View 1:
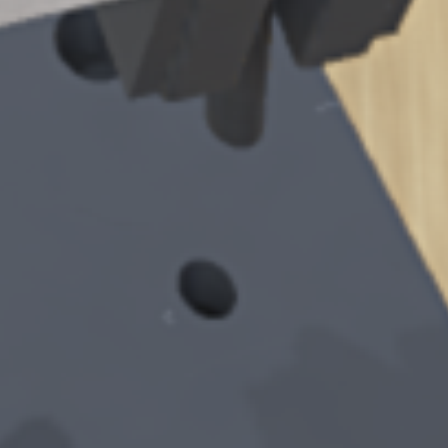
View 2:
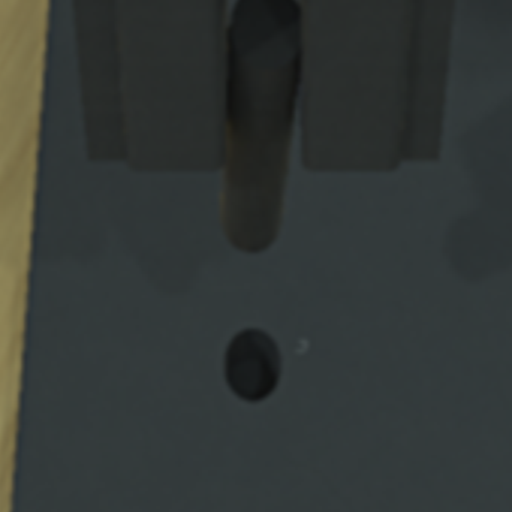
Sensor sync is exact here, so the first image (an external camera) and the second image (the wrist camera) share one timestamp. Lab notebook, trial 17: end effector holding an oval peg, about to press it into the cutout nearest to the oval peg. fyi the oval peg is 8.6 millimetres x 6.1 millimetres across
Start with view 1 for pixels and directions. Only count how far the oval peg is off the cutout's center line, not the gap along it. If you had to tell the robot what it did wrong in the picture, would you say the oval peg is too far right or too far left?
I'd say it's too far right.

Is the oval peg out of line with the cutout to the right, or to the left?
right

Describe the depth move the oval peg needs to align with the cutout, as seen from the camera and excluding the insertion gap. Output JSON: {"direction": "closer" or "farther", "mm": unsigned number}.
{"direction": "farther", "mm": 1}

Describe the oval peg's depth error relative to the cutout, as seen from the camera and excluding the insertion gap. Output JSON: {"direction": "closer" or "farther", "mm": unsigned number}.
{"direction": "closer", "mm": 1}
